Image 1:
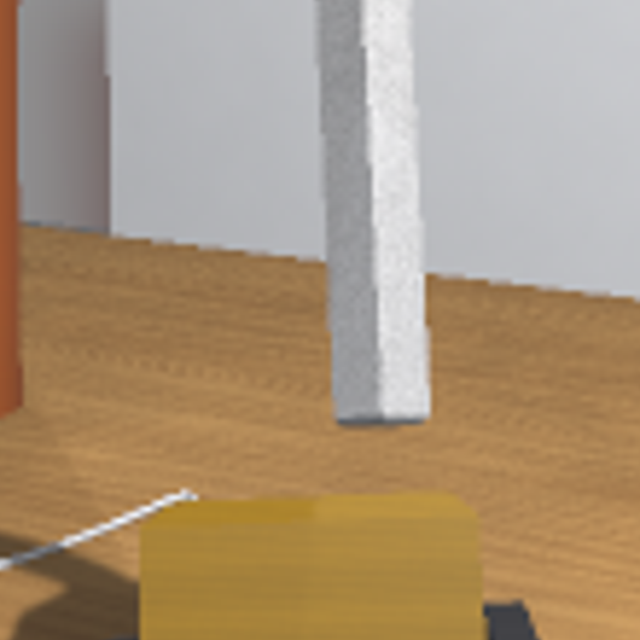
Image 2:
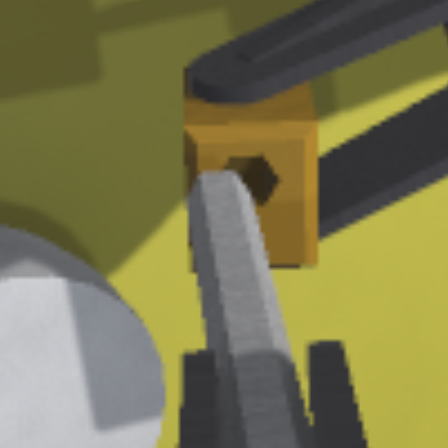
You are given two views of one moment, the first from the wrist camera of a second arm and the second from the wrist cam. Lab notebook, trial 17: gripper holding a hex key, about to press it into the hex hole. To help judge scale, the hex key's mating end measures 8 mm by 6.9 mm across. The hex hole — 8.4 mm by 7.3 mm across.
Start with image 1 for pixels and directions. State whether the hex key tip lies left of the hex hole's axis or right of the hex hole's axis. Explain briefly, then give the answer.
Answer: Tip at (382, 424), hex hole at (364, 503)
Gap along the axis ≈ 5.9 mm
Pushed straight in, it lands at (385, 506)
Its miss has a component of 21.0 px right
Scale that way ≈ 14.16 px/mm
Offset = 21.0 / 14.16 = 1.5 mm
So: Right
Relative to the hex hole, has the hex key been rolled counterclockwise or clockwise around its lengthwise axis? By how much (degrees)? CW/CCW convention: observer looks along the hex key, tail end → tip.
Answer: 2° counterclockwise
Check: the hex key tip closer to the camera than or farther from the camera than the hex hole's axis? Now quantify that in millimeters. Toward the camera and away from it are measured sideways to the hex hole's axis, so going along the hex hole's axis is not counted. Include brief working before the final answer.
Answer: Image 1: tip at (382, 424), hex hole at (364, 503)
Image 2: tip at (217, 195), hex hole at (247, 181)
Let g be the gap along the axis, d the offset away from image 1's camera, and s the offset to the right in image 1
s ≈ 1.5 mm
In image 1 it looks 5.6 mm out along the axis: 1.0 g - 0.08 d = 5.6
In image 2 it looks -3.7 mm across the axis (right is positive): -1.0 d + 0.04 s = -3.7
Solving: g = 5.9 mm, d = 3.8 mm
So: 3.8 mm farther
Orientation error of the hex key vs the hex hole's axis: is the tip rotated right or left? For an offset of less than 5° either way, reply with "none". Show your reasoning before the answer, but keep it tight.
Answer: Tip at (382, 424)
30 mm back along its center line: (362, 25)
If it were straight, that would be at (364, 36)
The difference has a component of 1.0 px left
At about 13.19 px/mm, that's 1.0 / 13.19 = 0.1 mm
Its tail end leans asin(0.1 / 30) = 0° that way
So: none
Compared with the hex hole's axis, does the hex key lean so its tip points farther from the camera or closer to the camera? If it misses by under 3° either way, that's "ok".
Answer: Farther
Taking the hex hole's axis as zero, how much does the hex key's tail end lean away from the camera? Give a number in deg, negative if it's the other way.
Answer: -4
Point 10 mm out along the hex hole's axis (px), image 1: (358, 361)
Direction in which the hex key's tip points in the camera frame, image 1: [0.04, 0.99, -0.12]
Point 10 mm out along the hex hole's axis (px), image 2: (251, 220)
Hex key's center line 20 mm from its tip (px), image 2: (235, 284)
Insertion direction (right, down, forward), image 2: [-0.04, -0.41, 0.91]
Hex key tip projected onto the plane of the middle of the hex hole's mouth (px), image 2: (216, 173)
